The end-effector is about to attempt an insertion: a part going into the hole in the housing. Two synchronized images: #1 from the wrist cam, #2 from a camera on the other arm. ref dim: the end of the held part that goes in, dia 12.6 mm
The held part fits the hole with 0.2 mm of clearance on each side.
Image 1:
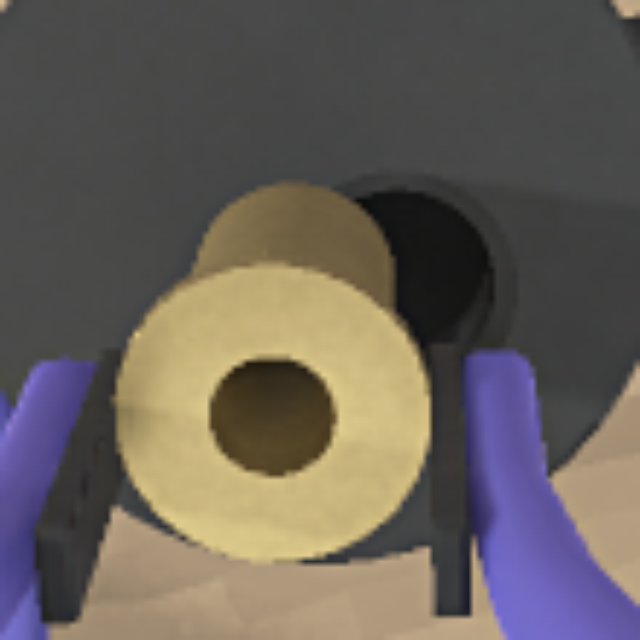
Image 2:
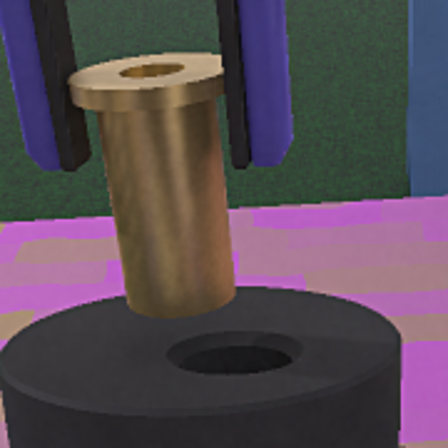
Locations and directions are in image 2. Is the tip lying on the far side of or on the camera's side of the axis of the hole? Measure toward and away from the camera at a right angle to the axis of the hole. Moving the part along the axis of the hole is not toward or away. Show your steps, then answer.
Tip at (181, 295), hole at (235, 351)
Gap along the axis ≈ 5.9 mm
Pushed straight in, it lands at (185, 344)
Its miss has a component of 9.8 px away from the camera
Scale that way ≈ 2.68 px/mm
Offset = 9.8 / 2.68 = 3.7 mm
Answer: Far side
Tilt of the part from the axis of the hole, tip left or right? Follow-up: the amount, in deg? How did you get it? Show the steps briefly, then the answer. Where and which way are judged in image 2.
Tip at (181, 295)
20 mm back along its center line: (158, 117)
If it were straight, that would be at (168, 112)
The difference has a component of 10.3 px left
At about 9.46 px/mm, that's 10.3 / 9.46 = 1.1 mm
Its rear end leans asin(1.1 / 20) = 3° that way, so its tip points right
Answer: Right, 3 degrees
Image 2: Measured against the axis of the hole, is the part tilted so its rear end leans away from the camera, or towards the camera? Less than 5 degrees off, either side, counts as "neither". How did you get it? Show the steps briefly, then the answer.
If it were straight, the part would be seen about 75° from end-on
It's seen about 68° from end-on
Its rear end leans 75 - 68 = 7° towards the camera, so its tip points away from the camera
Answer: Towards
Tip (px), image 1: (294, 279)
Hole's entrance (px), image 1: (397, 290)
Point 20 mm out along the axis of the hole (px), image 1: (399, 348)
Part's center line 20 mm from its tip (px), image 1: (277, 386)
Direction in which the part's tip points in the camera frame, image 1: [0.01, -0.34, 0.94]
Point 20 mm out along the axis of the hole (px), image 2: (226, 172)
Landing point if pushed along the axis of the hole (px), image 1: (298, 264)
